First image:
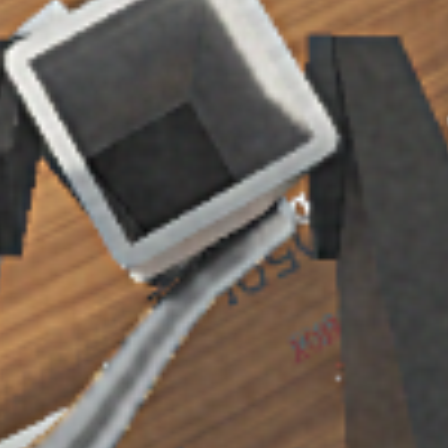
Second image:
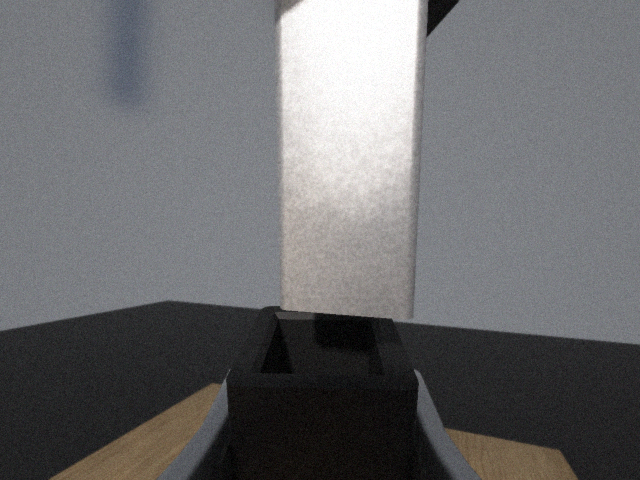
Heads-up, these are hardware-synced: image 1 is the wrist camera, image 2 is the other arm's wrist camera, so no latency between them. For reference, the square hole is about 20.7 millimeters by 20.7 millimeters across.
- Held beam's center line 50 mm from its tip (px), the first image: [168, 139]
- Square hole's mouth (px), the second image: [323, 337]
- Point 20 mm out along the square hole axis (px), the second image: [323, 236]
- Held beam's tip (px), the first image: [165, 184]
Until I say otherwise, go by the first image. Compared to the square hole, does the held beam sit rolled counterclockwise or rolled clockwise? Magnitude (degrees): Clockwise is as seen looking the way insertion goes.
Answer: Clockwise, 10°
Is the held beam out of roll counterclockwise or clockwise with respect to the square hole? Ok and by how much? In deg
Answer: Clockwise, 10°
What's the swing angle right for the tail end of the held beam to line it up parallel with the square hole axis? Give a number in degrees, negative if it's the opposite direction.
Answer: -2
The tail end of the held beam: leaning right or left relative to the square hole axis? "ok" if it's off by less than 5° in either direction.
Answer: ok
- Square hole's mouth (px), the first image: [165, 146]
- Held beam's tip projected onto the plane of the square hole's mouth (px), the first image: [168, 188]
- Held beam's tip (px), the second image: [350, 293]
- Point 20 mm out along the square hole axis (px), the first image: [160, 133]
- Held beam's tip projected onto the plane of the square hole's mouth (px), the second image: [349, 348]
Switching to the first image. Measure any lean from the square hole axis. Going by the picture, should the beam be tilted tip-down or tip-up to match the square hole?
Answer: tip-up
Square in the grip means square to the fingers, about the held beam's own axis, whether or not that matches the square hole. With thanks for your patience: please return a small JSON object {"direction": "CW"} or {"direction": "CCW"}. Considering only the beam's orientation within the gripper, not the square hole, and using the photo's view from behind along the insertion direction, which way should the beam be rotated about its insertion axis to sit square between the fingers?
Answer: {"direction": "CW"}
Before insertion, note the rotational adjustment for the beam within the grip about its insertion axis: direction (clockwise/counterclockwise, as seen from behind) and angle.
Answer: Clockwise, 30°
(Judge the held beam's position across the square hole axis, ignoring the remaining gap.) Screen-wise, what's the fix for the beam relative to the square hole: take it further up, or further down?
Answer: Take it further up on the screen.
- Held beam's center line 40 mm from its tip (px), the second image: [354, 47]
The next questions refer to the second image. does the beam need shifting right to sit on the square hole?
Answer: no
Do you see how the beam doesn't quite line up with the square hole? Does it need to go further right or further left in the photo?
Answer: It needs to go further left.
